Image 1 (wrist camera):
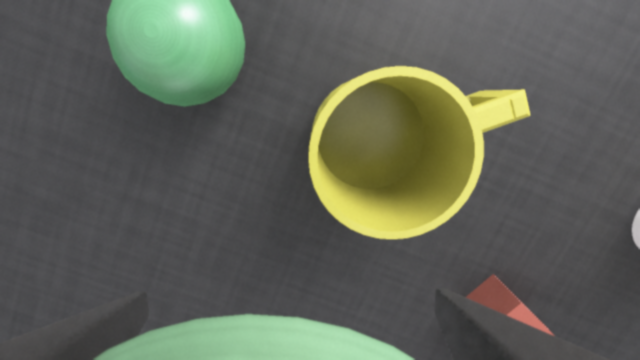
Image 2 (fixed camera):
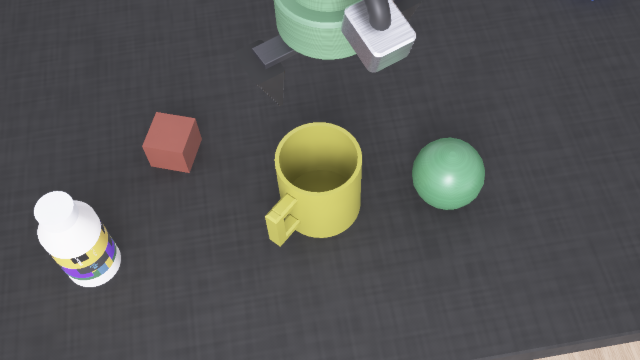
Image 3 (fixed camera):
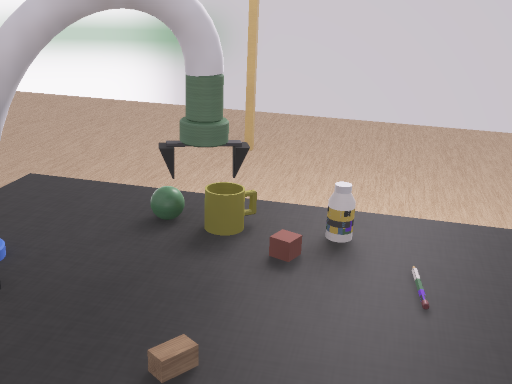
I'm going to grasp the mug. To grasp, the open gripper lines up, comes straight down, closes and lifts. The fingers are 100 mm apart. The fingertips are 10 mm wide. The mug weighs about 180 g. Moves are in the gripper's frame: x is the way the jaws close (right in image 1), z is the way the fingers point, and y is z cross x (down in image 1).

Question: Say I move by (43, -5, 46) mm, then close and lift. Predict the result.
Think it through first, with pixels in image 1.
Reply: Open fingertips: (284, 235) and (495, 233)
Their height above the table: 66 mm
Way in: clear.
The fingers overlap it by 11 mm from their tips.
They meet a corner or a slope.
That's too steep for friction to hold.
Answer: It slips out as the fingers close.
